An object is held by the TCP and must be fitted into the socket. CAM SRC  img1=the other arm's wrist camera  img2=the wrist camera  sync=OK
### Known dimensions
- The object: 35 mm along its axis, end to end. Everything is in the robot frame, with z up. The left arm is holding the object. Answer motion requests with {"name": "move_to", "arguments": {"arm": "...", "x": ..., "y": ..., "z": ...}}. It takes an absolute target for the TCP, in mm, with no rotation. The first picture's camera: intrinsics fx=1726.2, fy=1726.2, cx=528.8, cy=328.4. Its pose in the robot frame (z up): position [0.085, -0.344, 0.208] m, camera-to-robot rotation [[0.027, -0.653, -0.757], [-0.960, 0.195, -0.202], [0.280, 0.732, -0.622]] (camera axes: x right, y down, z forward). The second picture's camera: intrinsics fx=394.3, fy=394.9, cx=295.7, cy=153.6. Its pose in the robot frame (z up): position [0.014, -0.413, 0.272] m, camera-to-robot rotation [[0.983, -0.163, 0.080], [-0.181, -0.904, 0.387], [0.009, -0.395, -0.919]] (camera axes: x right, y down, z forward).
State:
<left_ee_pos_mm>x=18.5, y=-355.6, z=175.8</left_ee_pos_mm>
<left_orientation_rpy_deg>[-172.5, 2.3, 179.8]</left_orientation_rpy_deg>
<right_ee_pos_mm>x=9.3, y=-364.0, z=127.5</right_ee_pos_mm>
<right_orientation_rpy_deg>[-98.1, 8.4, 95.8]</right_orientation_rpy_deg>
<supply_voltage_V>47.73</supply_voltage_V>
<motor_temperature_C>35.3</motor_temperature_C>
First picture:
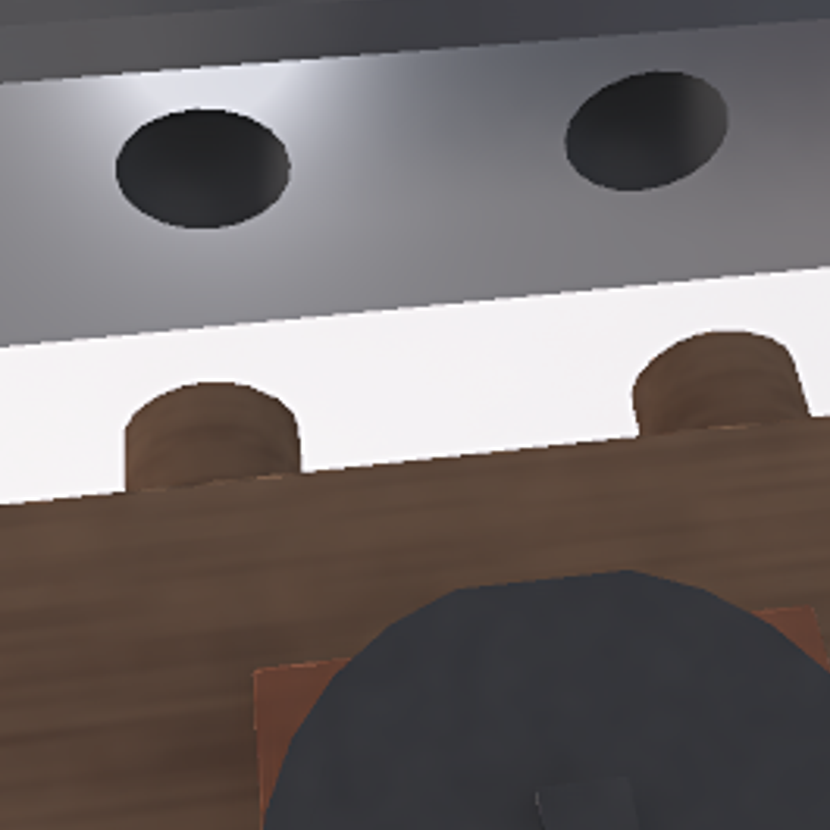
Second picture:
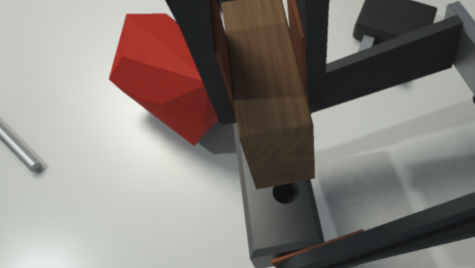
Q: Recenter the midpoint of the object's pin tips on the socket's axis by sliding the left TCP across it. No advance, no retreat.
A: {"name": "move_to", "arguments": {"arm": "left", "x": 18.2, "y": -355.8, "z": 175.8}}
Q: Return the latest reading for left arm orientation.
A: [-172.5, 2.3, 179.8]
